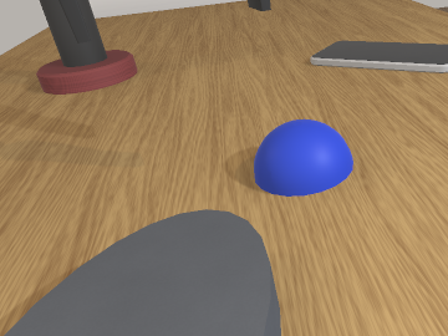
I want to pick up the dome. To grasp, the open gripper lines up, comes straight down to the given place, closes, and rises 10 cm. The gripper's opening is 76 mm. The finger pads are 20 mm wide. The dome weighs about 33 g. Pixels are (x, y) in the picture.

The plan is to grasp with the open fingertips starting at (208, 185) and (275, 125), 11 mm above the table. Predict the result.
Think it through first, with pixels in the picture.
Way in: clear.
The fingers overlap it by 5 mm from their tips.
They only catch its edge, so the first finger pushes it aside.
Answer: A finger catches its edge, and pushes it aside.
